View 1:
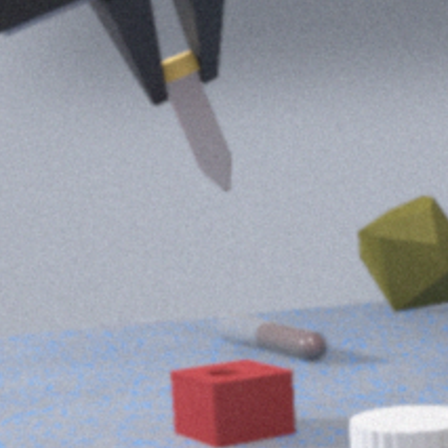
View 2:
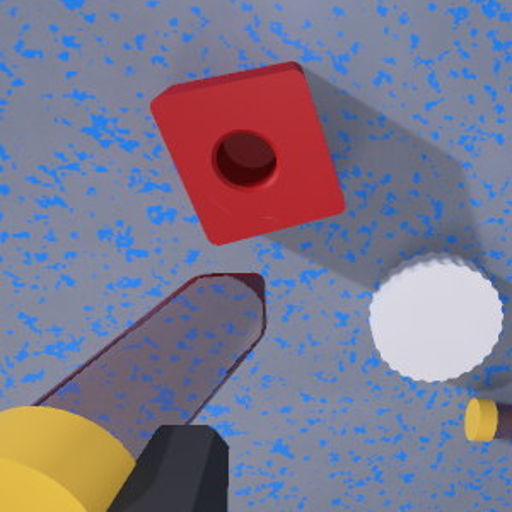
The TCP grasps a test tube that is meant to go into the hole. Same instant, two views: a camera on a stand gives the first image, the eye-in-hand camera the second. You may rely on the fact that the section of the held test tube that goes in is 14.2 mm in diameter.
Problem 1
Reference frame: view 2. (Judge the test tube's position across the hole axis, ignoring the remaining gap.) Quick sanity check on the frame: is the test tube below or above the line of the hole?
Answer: Below
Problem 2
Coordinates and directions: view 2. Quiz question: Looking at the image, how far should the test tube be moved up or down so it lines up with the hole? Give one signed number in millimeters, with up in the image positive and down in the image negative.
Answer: +5 mm
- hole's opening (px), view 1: [226, 371]
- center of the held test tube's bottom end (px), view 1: [227, 190]
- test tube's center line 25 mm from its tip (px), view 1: [203, 133]
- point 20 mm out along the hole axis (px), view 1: [223, 324]
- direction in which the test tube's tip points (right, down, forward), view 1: [0.38, 0.89, 0.27]
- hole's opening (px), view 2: [246, 161]
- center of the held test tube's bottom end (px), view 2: [255, 281]
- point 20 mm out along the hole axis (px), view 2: [243, 179]
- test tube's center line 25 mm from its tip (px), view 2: [181, 353]
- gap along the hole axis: 76 mm
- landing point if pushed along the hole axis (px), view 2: [264, 177]
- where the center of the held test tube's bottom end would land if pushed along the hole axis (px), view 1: [238, 372]
